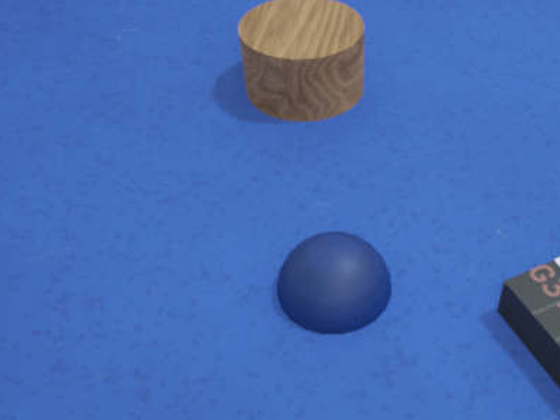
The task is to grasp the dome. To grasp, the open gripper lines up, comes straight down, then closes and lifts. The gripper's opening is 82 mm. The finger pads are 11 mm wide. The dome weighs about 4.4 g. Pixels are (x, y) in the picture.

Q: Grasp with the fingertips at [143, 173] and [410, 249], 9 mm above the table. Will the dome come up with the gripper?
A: No.
